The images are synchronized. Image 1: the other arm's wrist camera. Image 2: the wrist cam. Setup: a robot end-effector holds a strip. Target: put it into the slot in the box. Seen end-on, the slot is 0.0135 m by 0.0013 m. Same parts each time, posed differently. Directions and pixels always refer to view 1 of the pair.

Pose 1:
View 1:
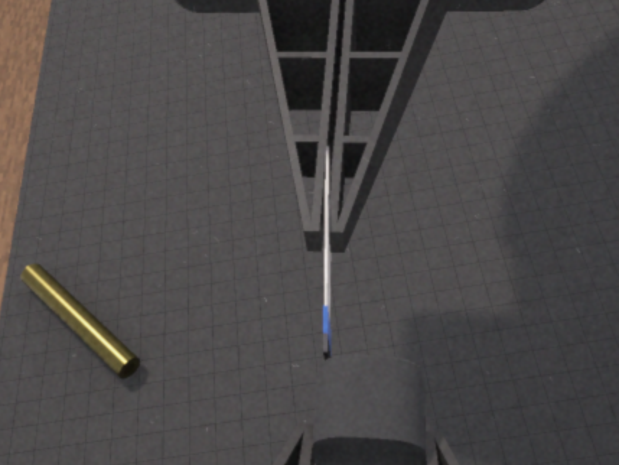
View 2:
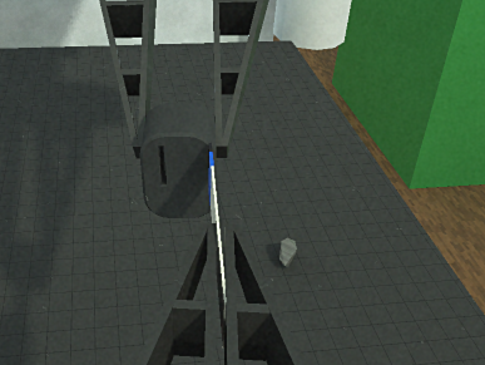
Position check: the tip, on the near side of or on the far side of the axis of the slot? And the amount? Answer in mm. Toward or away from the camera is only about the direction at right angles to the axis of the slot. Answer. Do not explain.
near side, 2 mm
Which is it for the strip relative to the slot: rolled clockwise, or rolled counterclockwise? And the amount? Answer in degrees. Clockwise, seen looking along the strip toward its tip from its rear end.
clockwise, 2 deg
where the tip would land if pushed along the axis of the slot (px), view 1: (326, 368)

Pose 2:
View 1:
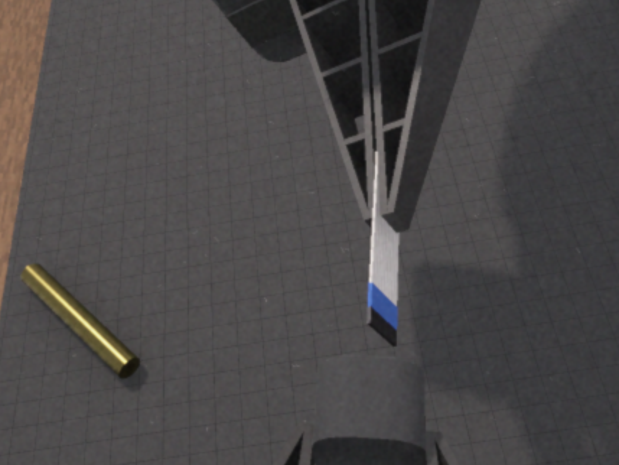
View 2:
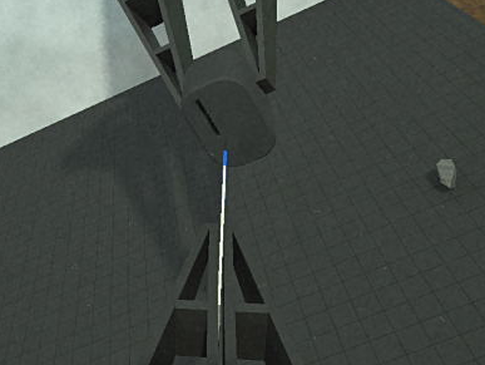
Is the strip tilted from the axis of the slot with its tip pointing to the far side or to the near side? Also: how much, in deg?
0 deg
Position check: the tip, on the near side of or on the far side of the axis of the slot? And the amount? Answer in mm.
far side, 7 mm
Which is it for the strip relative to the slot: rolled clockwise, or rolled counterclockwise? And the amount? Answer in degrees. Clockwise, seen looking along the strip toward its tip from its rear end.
clockwise, 29 deg
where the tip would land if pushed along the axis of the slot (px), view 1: (381, 387)
